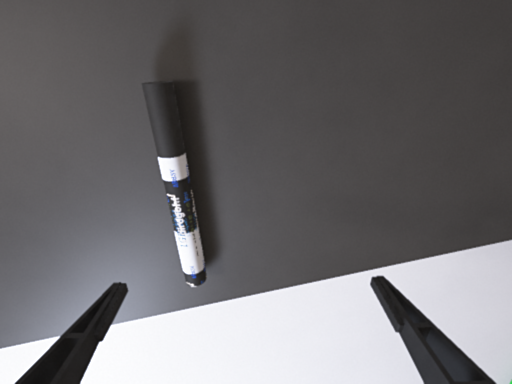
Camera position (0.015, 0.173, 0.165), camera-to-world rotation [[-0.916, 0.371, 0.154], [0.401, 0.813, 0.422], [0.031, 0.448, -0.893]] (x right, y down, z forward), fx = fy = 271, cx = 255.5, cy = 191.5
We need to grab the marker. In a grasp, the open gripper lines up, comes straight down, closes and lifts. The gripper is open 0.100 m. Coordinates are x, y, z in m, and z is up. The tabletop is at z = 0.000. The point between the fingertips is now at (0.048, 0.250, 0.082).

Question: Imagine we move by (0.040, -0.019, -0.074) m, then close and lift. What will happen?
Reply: It's held firmly, and lifts cleanly.
